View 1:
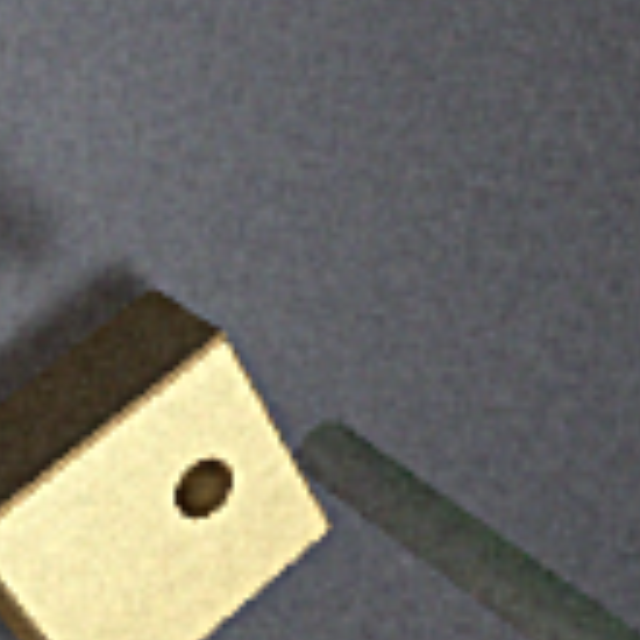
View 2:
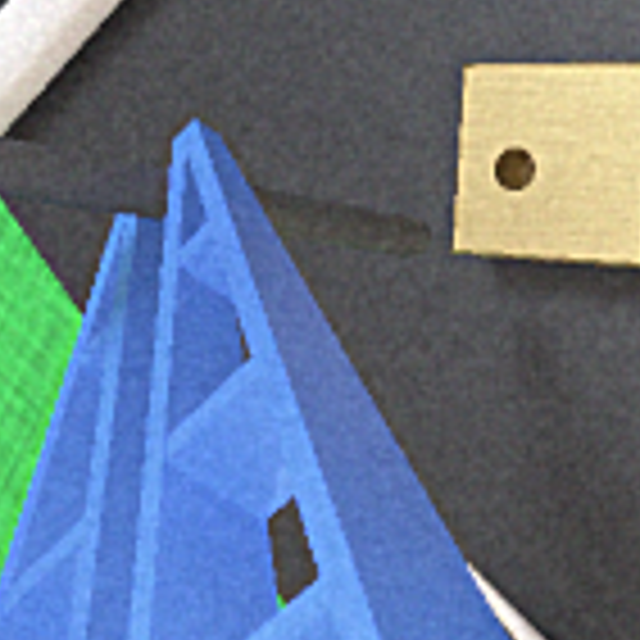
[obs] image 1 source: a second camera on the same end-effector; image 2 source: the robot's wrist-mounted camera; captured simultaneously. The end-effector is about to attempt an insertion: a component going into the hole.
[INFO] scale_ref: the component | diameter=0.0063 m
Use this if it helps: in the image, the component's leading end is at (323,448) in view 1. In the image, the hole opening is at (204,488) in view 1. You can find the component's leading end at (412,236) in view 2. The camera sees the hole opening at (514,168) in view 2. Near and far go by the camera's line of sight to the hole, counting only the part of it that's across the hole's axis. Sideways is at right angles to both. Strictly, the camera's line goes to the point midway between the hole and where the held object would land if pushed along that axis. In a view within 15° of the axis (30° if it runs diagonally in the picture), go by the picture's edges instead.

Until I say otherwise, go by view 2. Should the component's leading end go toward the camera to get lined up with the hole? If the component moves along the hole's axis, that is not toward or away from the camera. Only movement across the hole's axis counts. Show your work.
View 2: tip at (412,236), hole at (514,168)
View 1: tip at (323,448), hole at (204,488)
Let g be the gap along the axis, d the offset away from view 2's camera, and s the offset downward in view 2
s ≈ 13.4 mm
In view 2 it looks 13.0 mm out along the axis: 0.43 g + 0.9 d - 0.06 s = 13.0
In view 1 it looks 6.8 mm out along the axis: 0.69 g + 0.28 d - 0.67 s = 6.8
Solving: g = 20.6 mm, d = 5.5 mm
Answer: yes
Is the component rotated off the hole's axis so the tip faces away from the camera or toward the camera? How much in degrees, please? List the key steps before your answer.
Tip at (412,236)
50 mm back along its center line: (237,207)
If it were straight, that would be at (228,216)
The difference has a component of 7.0 px toward the camera
At about 6.23 px/mm, that's 7.0 / 6.23 = 1.1 mm
Its rear end leans asin(1.1 / 50) = 1° that way, so its tip points away from the camera
Answer: away, 1°
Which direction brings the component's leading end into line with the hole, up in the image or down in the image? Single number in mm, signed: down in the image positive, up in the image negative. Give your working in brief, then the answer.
Tip at (412,236), hole at (514,168)
Gap along the axis ≈ 20.9 mm
Pushed straight in, it lands at (473,243)
Its miss has a component of 80.2 px down in the image
Scale that way ≈ 5.99 px/mm
Offset = 80.2 / 5.99 = 13.4 mm
Answer: -13.4
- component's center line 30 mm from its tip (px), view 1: (519,589)
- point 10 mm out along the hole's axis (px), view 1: (258,526)
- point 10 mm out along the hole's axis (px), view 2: (487,163)
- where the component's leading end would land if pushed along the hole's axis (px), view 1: (203,369)
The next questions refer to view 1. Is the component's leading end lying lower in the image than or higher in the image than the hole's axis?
higher
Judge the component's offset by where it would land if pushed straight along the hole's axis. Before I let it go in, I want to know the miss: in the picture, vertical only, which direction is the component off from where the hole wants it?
Up
